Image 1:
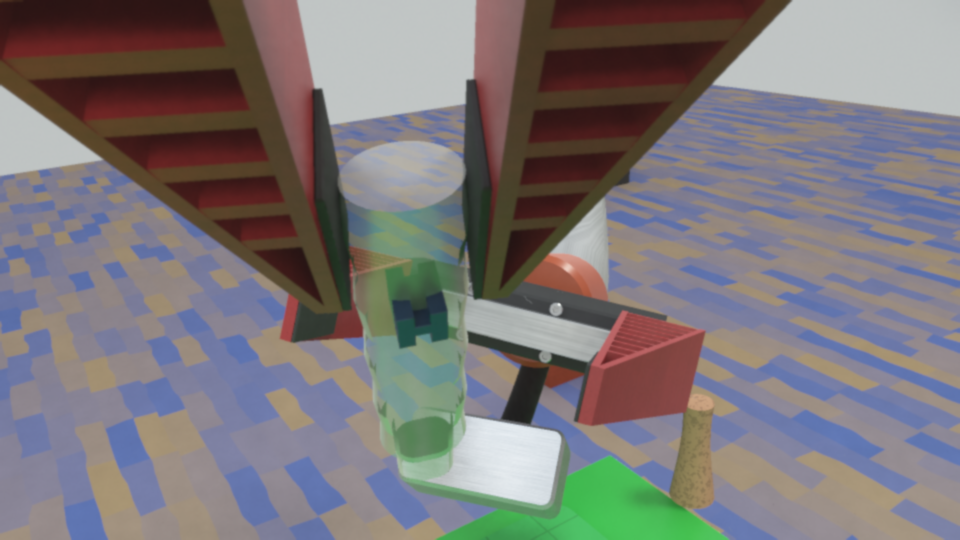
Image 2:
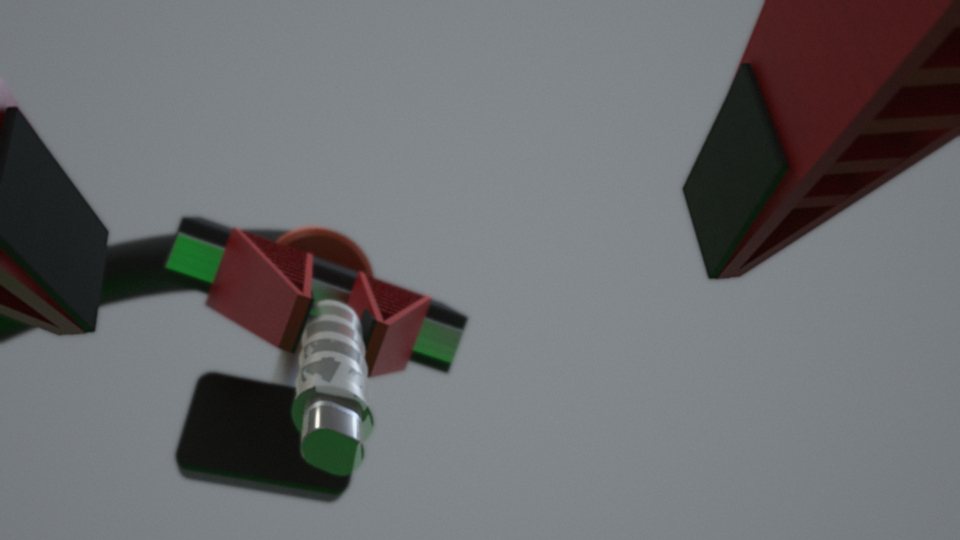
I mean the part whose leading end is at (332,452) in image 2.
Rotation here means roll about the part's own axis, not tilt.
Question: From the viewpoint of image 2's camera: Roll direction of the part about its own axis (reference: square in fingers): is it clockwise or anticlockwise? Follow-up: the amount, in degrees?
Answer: Clockwise, 7°
